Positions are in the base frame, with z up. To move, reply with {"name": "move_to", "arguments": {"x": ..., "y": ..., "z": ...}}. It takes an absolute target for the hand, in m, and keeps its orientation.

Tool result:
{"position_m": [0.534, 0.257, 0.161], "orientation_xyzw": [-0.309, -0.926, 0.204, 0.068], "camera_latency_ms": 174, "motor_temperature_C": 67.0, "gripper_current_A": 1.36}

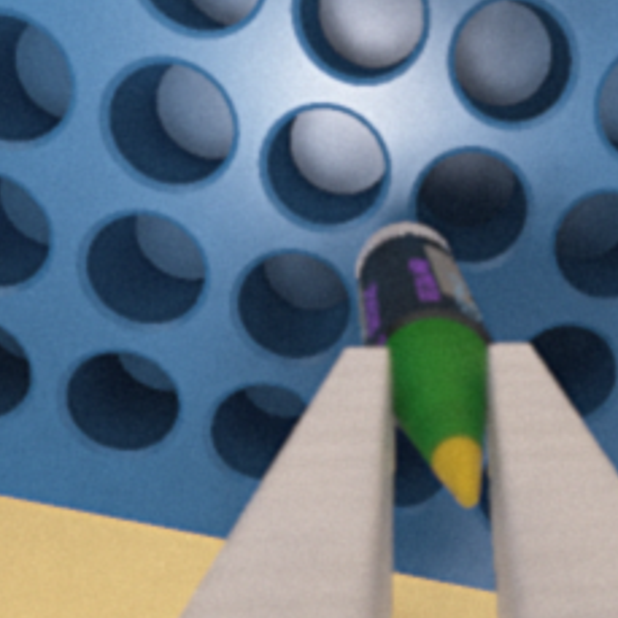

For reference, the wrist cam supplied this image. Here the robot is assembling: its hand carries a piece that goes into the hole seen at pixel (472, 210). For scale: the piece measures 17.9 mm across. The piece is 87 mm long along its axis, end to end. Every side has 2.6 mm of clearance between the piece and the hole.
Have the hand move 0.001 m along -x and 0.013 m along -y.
{"name": "move_to", "arguments": {"x": 0.533, "y": 0.244, "z": 0.161}}
